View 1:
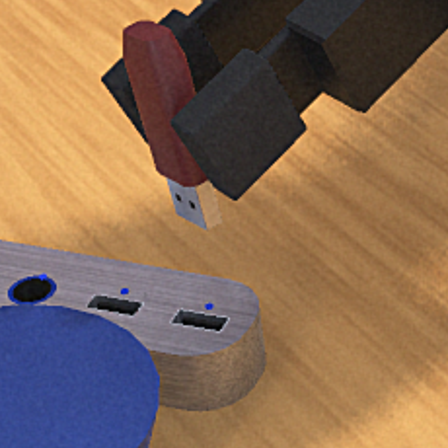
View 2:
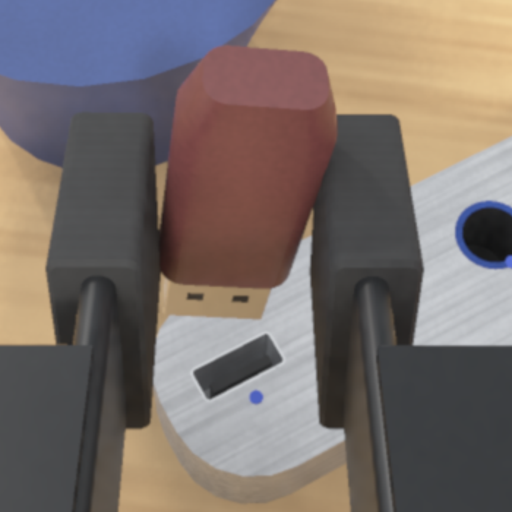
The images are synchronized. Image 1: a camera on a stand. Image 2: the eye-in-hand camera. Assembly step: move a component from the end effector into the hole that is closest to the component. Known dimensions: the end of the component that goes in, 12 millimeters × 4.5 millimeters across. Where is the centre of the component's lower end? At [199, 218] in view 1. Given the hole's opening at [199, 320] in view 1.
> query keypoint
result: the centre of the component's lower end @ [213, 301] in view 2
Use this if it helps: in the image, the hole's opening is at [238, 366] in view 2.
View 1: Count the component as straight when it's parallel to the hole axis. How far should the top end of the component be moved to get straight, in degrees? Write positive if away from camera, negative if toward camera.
-3°

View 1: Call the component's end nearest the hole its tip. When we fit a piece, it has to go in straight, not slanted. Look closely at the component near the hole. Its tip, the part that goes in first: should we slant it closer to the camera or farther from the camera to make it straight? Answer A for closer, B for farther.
B

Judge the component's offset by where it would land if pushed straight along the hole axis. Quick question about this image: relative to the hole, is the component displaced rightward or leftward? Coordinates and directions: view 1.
It's displaced rightward.

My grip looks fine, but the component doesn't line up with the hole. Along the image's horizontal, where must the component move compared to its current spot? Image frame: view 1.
To the left of it.

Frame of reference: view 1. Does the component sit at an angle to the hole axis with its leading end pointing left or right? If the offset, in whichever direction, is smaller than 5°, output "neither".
Right

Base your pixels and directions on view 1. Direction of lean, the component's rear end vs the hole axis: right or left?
Left

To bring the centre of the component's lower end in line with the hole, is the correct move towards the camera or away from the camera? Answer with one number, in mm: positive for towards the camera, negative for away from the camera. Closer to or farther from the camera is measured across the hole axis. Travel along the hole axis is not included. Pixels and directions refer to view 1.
-2.0

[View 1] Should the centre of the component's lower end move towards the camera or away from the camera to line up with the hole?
Away

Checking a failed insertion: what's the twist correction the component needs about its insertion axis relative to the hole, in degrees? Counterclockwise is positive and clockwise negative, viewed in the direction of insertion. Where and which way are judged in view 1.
29°

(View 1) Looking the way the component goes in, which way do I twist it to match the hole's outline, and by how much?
Counterclockwise, 29°
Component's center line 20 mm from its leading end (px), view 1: [177, 140]
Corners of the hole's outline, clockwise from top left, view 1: [180, 309], [228, 318], [220, 331], [170, 322]
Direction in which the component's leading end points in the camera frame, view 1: [0.15, 0.80, 0.58]
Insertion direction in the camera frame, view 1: [0.03, 0.79, 0.61]
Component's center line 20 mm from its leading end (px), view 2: [232, 220]
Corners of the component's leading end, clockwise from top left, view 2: [164, 282], [261, 287], [262, 320], [163, 315]
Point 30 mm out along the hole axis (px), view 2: [242, 285]
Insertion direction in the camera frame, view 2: [-0.04, 0.42, 0.91]
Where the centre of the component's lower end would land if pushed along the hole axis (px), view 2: [213, 379]
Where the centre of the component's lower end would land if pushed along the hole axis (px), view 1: [215, 323]

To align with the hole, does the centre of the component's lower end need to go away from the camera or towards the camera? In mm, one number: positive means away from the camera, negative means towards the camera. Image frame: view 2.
2.0

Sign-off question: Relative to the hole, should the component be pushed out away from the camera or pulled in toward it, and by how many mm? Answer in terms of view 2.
Out away from the camera, 2.0 mm

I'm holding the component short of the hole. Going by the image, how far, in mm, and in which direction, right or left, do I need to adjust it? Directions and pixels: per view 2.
3.5 mm, right

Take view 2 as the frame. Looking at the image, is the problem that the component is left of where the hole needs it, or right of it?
It's left of it.
